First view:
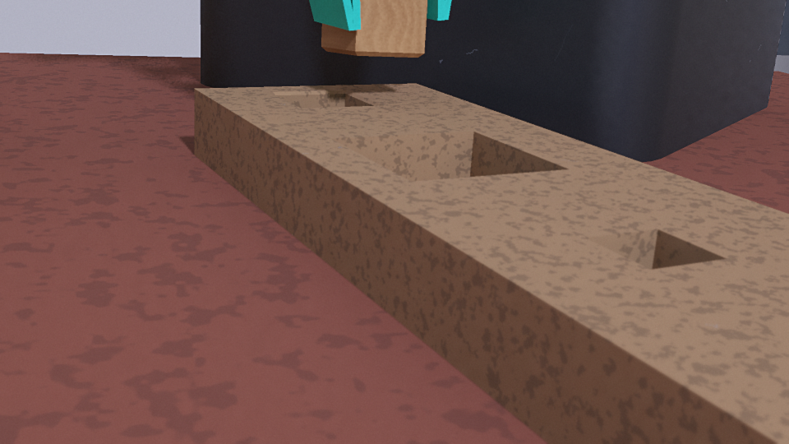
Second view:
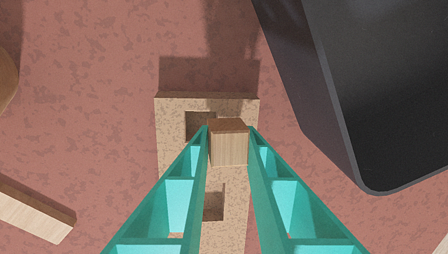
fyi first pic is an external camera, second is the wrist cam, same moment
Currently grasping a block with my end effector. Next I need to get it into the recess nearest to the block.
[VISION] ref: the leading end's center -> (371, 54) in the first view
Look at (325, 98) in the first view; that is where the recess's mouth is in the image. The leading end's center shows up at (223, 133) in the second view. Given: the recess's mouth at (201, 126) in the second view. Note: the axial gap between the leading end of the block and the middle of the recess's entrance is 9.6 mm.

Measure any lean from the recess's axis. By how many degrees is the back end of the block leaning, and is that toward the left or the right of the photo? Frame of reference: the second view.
3°, toward the right.
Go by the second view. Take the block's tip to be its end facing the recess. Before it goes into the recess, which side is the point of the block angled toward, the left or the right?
It's angled toward the left.
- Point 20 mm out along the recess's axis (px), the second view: (202, 142)
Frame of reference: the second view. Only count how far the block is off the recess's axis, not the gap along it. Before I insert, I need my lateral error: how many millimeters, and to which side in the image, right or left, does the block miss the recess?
11.0 mm, right
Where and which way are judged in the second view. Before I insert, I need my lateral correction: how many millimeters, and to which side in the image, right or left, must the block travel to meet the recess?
11.0 mm, left
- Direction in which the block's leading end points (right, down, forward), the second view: [-0.16, -0.29, 0.94]
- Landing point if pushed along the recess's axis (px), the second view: (221, 126)
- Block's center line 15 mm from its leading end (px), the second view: (228, 143)
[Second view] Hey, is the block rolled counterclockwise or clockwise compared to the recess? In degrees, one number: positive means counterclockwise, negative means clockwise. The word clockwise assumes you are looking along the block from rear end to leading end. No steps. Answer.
2
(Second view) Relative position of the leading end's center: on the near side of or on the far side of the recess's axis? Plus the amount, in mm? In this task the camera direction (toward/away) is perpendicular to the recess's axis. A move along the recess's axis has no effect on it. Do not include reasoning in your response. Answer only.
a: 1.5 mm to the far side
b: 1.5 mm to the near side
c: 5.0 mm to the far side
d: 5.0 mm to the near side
a
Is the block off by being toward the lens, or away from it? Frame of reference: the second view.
Away from the lens, 1.5 mm.
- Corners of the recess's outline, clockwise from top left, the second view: (185, 111), (218, 111), (217, 141), (185, 141)
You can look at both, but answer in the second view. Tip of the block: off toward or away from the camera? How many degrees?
Away, 4°
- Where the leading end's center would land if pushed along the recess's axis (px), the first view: (369, 96)
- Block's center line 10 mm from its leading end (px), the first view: (374, 8)
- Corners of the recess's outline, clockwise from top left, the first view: (272, 92), (345, 90), (379, 105), (303, 107)
